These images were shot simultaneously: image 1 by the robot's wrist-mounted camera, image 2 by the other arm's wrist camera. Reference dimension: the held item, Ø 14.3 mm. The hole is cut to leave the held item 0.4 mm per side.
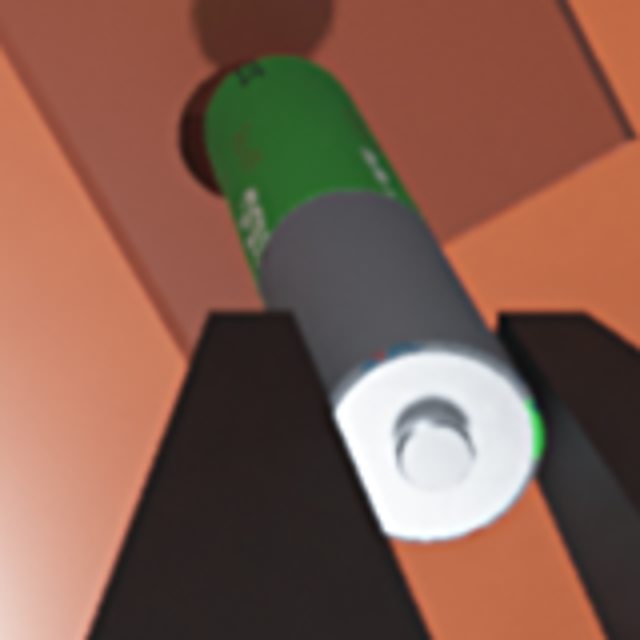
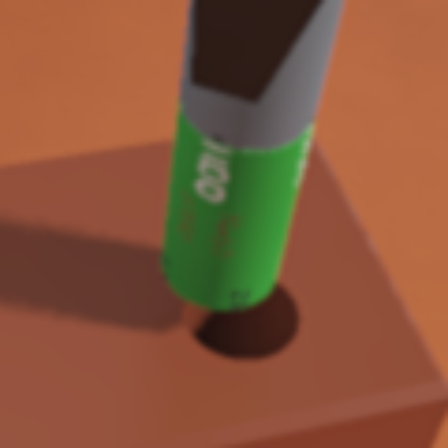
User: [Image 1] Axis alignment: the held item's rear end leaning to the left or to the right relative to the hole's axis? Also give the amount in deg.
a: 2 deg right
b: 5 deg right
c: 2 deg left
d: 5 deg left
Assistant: d
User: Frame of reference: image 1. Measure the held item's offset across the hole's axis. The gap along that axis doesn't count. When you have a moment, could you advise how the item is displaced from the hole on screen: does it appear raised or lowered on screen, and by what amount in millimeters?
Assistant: Raised, 3.9 mm
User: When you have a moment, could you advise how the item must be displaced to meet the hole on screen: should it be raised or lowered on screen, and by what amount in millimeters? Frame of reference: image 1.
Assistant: Lowered, 3.9 mm
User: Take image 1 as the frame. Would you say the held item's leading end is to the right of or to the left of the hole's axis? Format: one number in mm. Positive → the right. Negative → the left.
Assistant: 0.5
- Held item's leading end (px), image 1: (280,126)
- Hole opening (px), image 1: (251,132)
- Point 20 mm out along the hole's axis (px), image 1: (312,225)
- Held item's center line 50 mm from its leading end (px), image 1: (430,446)
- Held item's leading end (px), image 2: (219,264)
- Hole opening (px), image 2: (241,313)
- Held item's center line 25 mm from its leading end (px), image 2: (244,121)
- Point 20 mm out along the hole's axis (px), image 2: (264,202)
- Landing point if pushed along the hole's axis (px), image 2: (212,304)
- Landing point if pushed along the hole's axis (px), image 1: (258,95)
